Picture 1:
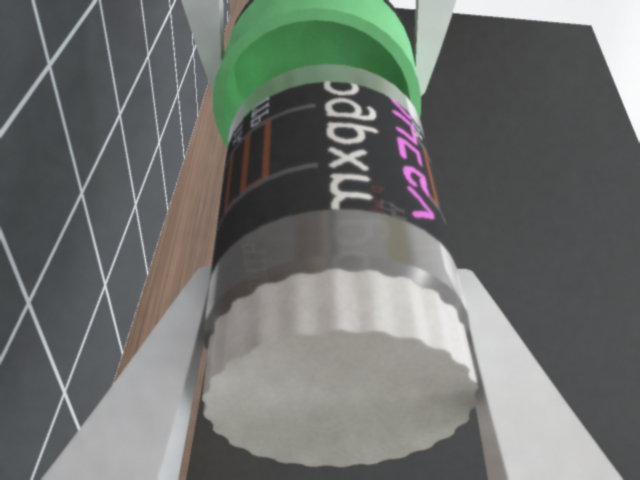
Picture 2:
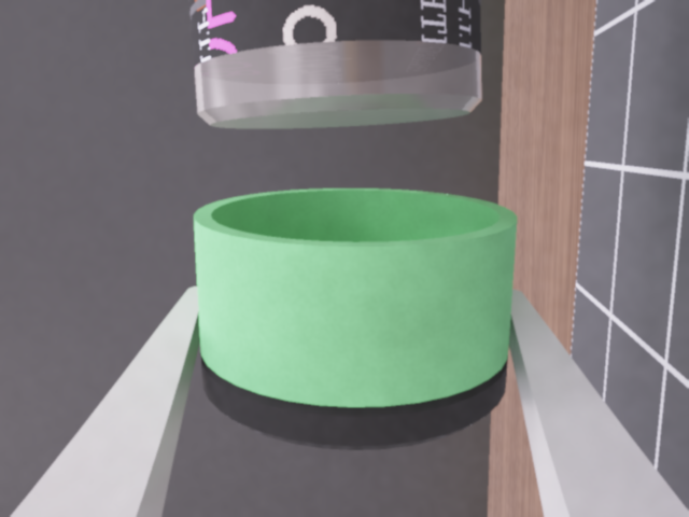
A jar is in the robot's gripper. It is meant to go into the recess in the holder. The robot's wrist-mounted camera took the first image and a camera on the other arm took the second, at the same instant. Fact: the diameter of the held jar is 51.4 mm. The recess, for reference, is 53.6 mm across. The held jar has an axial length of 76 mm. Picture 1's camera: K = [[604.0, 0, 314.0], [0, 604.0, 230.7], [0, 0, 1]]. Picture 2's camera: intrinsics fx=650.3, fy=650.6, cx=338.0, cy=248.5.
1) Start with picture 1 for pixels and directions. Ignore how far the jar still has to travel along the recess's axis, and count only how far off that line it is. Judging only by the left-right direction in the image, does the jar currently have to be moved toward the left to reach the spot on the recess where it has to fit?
Yes
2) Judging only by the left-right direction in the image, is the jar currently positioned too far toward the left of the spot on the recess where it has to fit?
No
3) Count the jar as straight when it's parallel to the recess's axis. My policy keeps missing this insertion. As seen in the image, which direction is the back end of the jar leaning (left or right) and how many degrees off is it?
Right, 3 degrees
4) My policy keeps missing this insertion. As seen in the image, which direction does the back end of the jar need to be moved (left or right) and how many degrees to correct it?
Left, 3 degrees
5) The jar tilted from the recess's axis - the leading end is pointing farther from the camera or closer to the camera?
Closer
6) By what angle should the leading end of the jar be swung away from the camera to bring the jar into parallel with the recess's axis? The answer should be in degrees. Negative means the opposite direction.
5
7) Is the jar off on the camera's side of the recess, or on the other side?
the other side
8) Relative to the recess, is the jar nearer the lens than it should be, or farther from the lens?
Farther
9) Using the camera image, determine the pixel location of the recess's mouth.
(316, 112)
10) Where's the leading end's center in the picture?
(325, 146)
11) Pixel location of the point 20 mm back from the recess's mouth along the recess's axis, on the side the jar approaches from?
(314, 149)
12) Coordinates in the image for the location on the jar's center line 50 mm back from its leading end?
(333, 293)
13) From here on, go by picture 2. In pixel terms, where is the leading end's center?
(339, 120)
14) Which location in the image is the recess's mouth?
(354, 210)
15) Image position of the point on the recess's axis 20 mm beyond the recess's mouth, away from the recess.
(355, 102)
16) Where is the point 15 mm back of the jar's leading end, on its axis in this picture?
(336, 36)
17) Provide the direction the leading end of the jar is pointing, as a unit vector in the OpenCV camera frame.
[0.05, 0.99, 0.13]
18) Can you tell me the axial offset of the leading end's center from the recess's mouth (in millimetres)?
16.8 mm
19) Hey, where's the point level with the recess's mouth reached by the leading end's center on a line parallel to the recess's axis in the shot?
(339, 209)
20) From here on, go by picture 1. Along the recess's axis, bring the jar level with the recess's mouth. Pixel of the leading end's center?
(326, 115)
